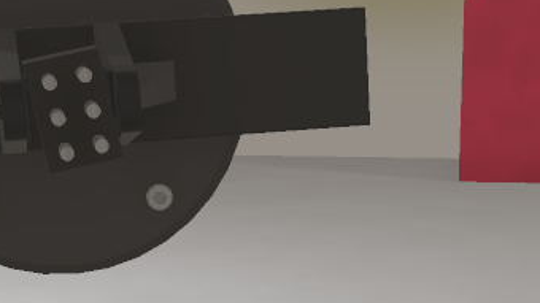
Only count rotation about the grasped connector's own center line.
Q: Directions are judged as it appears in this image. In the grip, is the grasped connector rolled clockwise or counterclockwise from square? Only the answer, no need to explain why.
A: Counterclockwise
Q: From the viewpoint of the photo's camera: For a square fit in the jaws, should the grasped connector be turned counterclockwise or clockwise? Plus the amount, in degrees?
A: 9 degrees clockwise
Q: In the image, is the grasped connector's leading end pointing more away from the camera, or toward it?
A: Toward
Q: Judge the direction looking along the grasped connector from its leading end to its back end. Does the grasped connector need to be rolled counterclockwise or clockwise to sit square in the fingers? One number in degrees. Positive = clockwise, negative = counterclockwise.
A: +9
